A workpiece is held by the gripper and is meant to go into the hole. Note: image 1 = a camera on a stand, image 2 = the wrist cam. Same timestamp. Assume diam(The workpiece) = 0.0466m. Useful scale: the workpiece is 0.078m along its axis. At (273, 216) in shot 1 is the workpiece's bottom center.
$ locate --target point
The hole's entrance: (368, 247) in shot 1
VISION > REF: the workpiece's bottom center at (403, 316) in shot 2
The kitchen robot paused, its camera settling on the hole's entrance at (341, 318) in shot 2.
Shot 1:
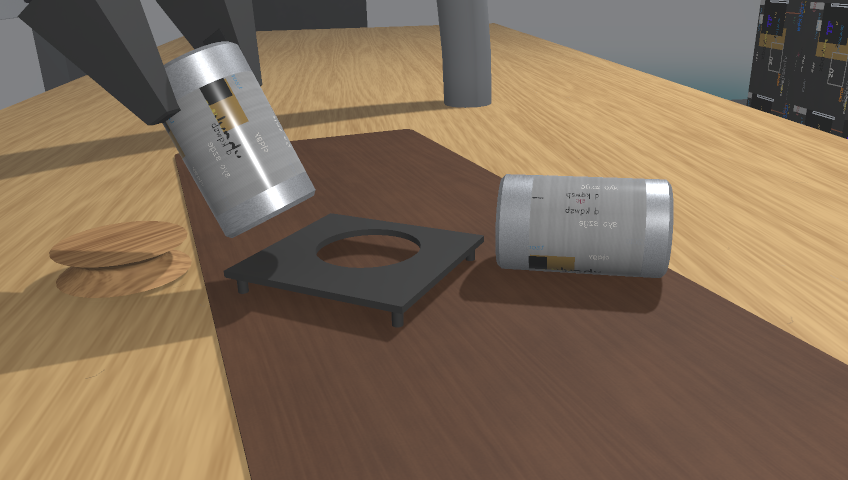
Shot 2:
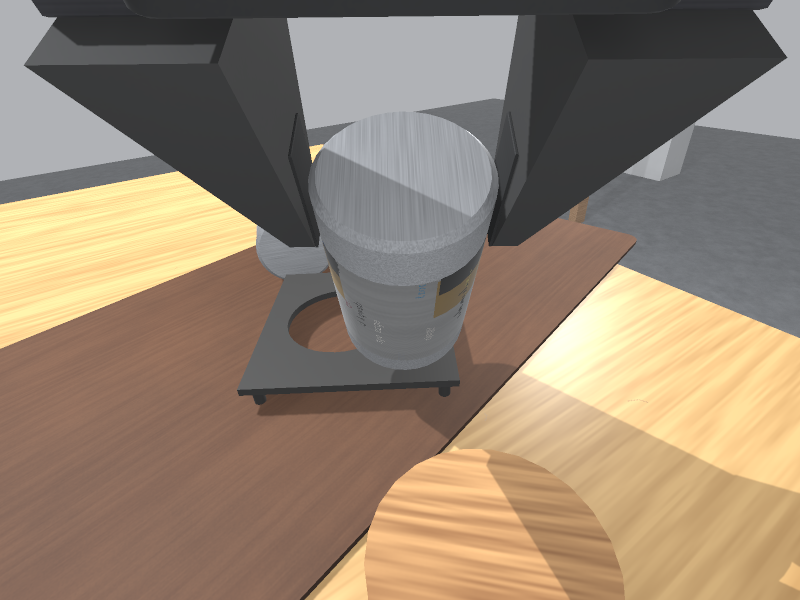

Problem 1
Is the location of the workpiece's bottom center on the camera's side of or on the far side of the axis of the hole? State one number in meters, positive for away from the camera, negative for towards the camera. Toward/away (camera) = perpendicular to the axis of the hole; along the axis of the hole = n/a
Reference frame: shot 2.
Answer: -0.0351
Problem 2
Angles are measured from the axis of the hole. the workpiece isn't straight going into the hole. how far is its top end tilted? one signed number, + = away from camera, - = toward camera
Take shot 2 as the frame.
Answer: -28°
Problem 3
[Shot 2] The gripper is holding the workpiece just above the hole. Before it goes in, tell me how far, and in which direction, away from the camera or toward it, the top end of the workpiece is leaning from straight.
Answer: 28 degrees, toward the camera
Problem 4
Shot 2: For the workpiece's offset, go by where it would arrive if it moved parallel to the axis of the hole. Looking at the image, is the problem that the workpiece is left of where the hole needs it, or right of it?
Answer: It's right of it.
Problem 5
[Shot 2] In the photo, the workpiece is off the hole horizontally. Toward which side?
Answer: The right side
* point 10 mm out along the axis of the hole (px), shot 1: (367, 228)
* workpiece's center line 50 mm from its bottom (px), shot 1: (220, 120)
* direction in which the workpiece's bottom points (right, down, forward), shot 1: [0.46, 0.88, 0.13]
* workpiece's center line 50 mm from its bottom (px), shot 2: (403, 241)
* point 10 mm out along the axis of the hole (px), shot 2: (338, 301)
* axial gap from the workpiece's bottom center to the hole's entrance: 0.0218 m
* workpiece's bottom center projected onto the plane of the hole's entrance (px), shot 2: (405, 357)
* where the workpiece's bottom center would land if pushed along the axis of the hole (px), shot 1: (277, 259)
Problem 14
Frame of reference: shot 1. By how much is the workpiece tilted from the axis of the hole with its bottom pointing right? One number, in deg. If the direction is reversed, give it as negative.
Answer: +23
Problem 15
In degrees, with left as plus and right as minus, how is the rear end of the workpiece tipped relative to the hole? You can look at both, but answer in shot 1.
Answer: +23°
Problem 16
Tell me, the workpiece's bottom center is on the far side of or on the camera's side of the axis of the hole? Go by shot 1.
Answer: camera's side
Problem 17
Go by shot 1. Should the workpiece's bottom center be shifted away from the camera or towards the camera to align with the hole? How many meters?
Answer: away, 0.0066 m
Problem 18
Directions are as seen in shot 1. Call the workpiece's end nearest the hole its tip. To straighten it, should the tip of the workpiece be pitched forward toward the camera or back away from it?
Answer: The tip should be pitched back away from the camera.
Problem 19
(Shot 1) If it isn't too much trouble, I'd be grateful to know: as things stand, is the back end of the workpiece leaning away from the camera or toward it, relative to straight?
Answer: Away
